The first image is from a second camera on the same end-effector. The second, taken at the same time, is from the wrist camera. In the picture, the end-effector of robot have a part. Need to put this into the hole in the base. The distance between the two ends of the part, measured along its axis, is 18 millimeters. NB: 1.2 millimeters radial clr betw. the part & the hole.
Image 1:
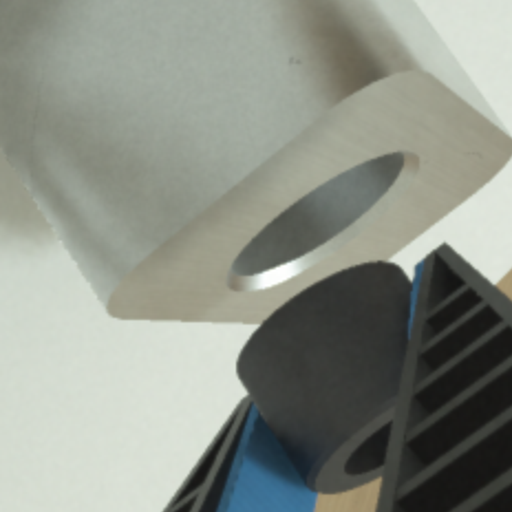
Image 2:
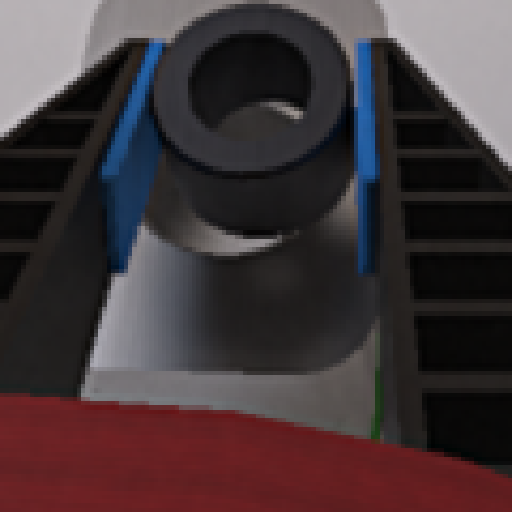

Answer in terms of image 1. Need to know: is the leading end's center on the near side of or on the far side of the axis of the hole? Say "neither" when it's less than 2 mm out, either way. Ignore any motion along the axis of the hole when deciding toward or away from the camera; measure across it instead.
near side
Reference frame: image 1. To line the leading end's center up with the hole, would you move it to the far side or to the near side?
far side
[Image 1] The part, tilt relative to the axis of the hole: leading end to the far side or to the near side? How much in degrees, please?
far side, 10 deg
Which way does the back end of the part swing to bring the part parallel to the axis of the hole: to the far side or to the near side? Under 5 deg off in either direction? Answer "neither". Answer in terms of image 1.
far side
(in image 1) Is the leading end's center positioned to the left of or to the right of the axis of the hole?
left
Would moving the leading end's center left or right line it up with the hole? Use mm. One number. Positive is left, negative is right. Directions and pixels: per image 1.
-7.7
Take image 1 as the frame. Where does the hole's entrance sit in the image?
[324, 223]
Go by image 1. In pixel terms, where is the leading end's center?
[322, 325]
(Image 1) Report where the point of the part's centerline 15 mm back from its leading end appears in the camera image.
[385, 419]
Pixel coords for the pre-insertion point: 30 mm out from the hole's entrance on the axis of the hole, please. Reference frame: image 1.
[453, 410]
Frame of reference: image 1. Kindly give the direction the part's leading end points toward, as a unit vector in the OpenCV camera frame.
[-0.55, -0.78, 0.31]
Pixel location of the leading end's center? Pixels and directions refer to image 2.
[264, 152]
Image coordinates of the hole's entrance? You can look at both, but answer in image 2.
[229, 167]
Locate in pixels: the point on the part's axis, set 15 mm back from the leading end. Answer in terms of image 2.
[252, 96]
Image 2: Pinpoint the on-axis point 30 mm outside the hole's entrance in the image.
[212, 24]
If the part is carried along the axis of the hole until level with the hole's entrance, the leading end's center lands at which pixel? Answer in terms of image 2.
[268, 205]
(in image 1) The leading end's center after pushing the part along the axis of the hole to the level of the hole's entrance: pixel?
[270, 248]
